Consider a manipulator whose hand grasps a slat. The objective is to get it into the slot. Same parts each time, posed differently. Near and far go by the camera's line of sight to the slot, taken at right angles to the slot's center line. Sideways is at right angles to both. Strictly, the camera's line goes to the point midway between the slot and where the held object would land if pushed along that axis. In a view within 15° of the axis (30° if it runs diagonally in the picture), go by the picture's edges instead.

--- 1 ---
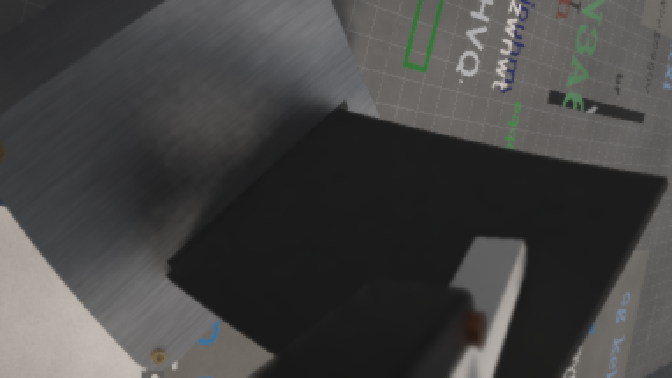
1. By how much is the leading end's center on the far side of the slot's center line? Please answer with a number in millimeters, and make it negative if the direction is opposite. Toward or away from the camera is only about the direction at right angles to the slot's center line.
-1.0
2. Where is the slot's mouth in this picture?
(262, 180)

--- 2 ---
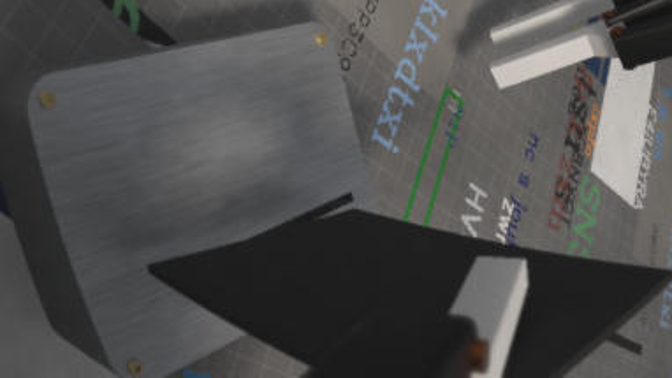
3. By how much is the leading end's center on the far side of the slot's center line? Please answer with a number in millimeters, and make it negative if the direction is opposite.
-8.2
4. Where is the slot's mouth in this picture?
(268, 235)

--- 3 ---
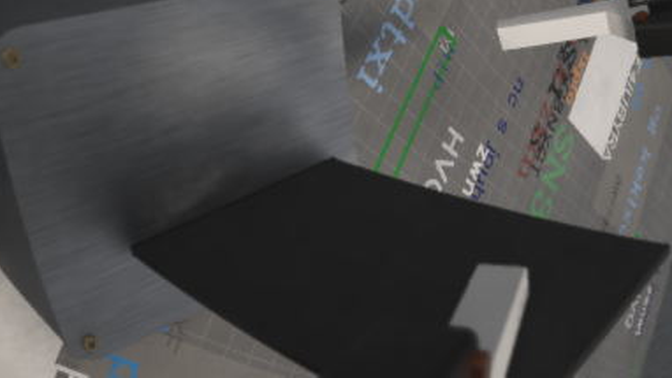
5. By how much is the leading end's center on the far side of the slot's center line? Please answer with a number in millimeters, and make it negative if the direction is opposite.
-0.3
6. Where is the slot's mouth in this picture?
(242, 203)

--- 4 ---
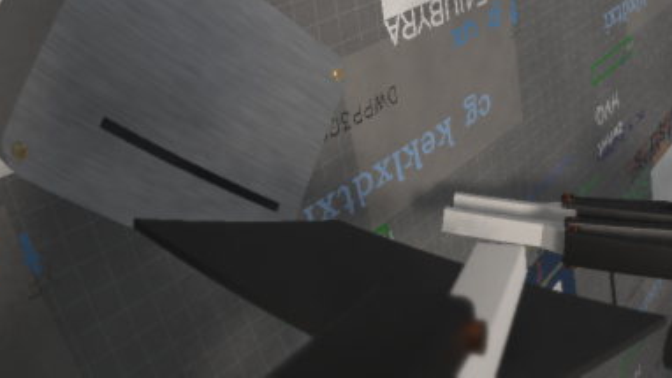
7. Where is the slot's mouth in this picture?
(197, 171)

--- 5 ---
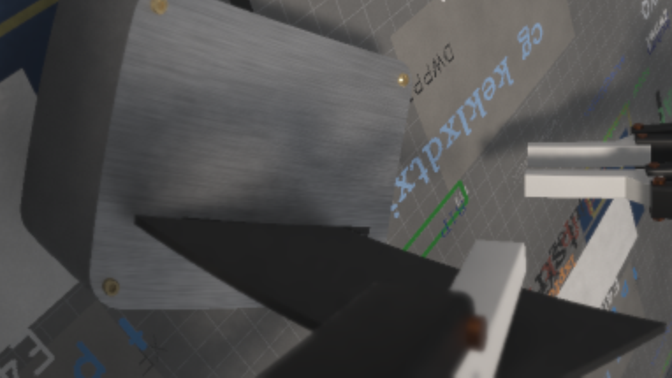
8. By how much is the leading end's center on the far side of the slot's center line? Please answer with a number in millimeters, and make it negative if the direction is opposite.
-13.7
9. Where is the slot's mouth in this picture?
(285, 229)

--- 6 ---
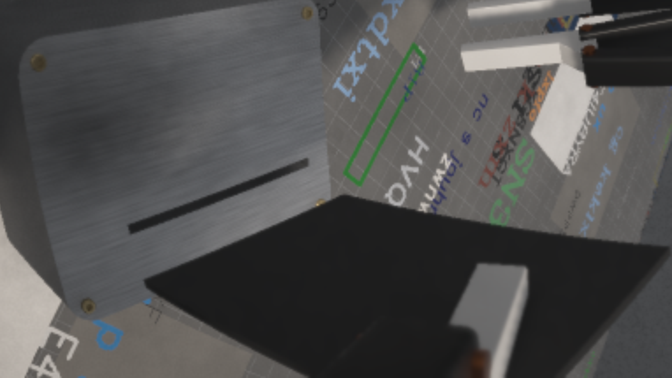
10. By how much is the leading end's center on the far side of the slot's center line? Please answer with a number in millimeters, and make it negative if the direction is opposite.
-9.8
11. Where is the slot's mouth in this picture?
(225, 194)

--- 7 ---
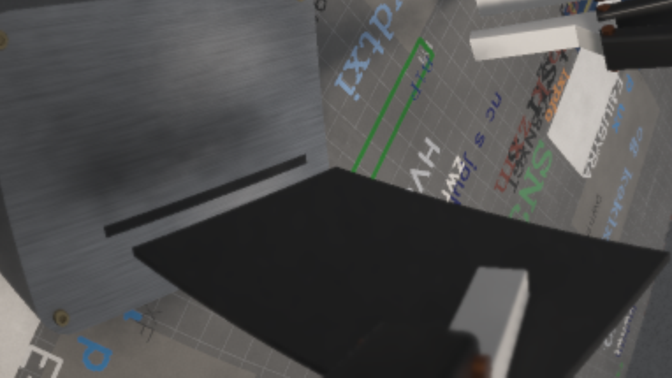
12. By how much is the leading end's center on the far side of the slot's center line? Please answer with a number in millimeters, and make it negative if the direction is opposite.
0.0
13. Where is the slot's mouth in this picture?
(213, 193)
